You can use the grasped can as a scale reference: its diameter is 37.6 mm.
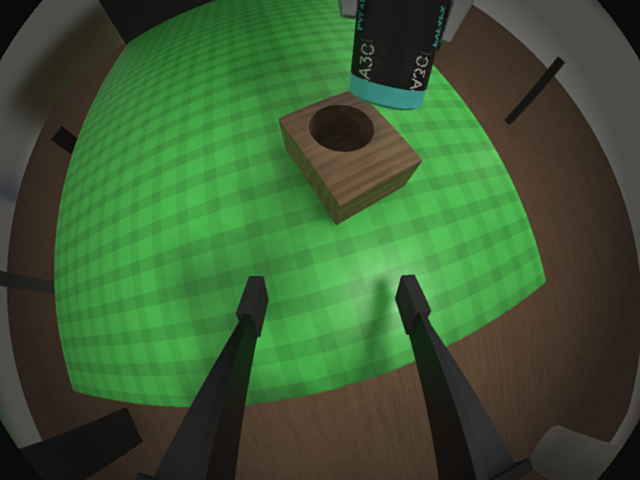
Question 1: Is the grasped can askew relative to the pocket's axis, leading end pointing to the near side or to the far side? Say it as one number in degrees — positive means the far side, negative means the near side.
-21
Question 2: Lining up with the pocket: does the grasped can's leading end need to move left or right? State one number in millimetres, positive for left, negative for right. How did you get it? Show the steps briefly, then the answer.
Leading end at (385, 97), pocket at (341, 126)
Gap along the axis ≈ 33.1 mm
Pushed straight in, it lands at (373, 135)
Its miss has a component of 33.2 px right
Scale that way ≈ 1.61 px/mm
Offset = 33.2 / 1.61 = 20.6 mm
So: 20.6
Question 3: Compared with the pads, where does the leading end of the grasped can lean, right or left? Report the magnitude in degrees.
3° right
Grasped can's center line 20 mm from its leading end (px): (392, 61)
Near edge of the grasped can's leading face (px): (385, 107)
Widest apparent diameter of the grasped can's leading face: 66 px
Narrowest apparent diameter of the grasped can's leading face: 19 px
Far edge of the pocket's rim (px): (347, 105)
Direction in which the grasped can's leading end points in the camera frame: [-0.03, 0.56, 0.82]
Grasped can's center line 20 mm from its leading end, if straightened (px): (394, 66)
